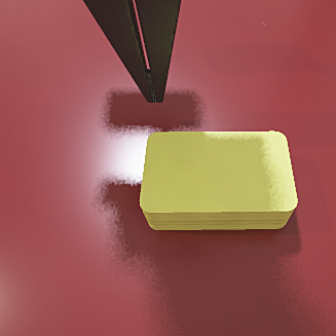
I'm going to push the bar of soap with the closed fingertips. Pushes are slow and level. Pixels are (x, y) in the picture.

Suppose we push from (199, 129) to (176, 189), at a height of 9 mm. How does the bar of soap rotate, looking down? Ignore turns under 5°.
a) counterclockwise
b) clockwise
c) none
a

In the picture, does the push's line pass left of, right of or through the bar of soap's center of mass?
Left of it
